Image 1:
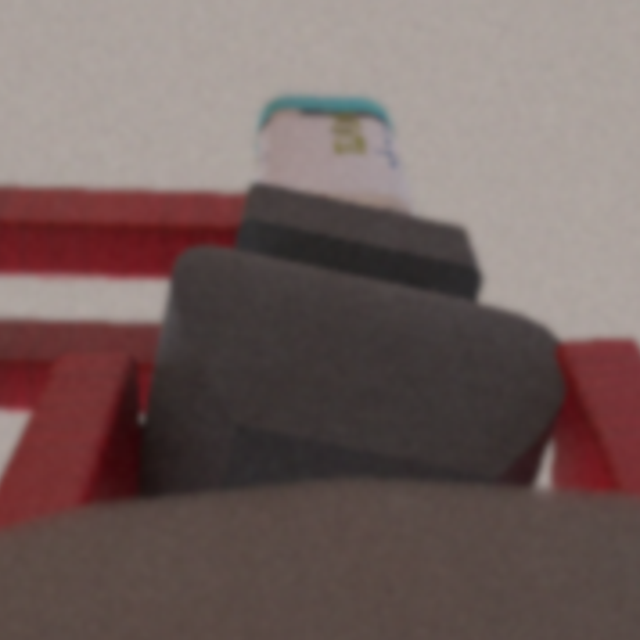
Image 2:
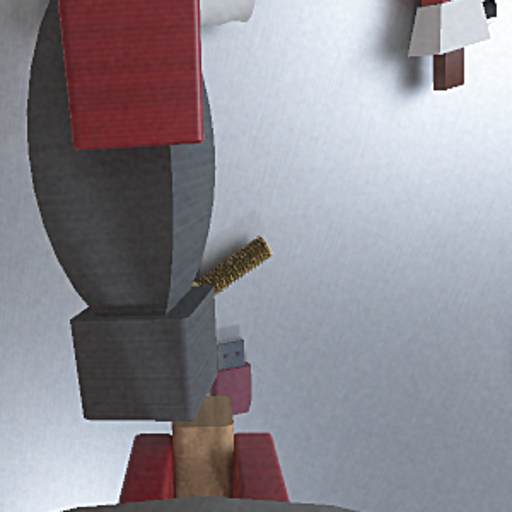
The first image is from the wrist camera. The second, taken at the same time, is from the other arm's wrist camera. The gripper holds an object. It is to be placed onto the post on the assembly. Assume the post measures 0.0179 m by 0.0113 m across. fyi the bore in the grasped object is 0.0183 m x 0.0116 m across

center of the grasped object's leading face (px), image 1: (341, 283)
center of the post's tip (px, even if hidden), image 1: (341, 341)
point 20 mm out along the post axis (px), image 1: (347, 408)
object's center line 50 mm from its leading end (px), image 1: (347, 451)
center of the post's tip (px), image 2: (202, 410)
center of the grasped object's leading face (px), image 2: (155, 395)
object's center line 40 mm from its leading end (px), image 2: (134, 161)
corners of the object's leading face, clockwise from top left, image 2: (124, 373), (219, 372), (194, 422), (81, 420)
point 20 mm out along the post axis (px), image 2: (201, 304)
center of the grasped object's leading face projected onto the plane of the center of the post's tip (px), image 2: (156, 412)
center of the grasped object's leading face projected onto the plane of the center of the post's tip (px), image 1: (340, 274)

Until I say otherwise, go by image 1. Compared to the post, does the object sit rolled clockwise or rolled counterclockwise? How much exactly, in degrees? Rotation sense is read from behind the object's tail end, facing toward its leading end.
clockwise, 10 deg

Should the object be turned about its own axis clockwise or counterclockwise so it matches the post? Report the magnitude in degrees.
counterclockwise, 10 deg

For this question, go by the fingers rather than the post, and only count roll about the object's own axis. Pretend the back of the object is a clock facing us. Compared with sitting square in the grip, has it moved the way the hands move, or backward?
It has moved the way the hands move, 15°.

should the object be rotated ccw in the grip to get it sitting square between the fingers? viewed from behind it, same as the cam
yes

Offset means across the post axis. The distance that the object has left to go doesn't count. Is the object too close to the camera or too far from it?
Too close

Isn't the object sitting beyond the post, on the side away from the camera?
No

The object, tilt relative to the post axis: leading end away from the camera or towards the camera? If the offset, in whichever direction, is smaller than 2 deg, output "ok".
away

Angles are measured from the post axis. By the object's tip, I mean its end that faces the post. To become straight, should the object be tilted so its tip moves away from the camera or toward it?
It should be tilted so its tip moves toward the camera.

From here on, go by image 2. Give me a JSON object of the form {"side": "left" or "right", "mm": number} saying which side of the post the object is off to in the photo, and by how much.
{"side": "left", "mm": 9}

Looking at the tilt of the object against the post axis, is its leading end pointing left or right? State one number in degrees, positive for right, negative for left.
3

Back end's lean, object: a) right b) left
b
